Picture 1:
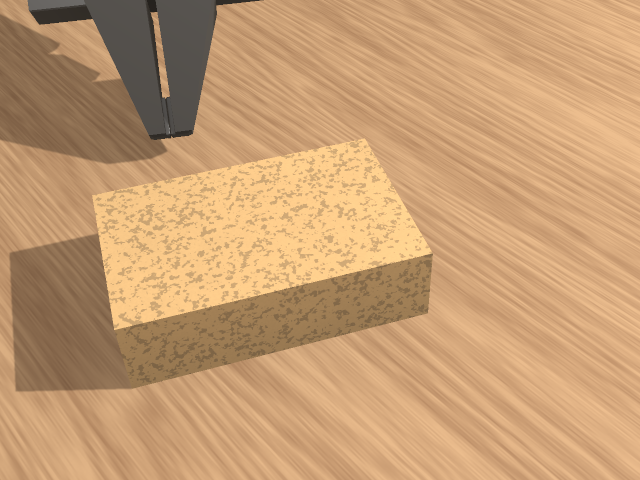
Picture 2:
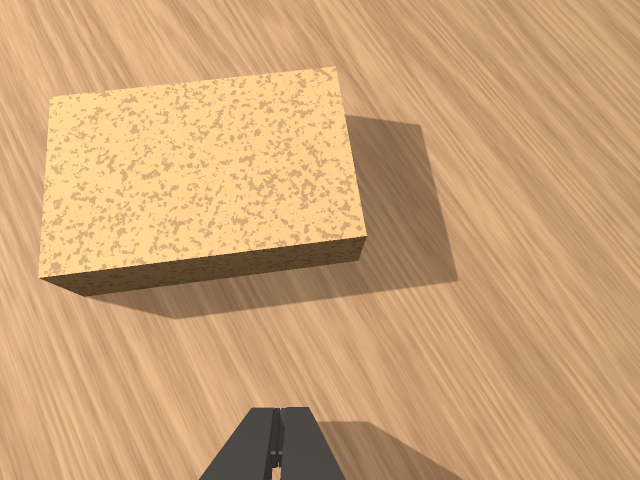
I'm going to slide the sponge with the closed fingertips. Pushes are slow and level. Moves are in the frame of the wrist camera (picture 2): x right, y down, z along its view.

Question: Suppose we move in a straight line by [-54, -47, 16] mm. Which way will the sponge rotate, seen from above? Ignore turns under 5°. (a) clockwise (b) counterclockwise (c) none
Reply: a
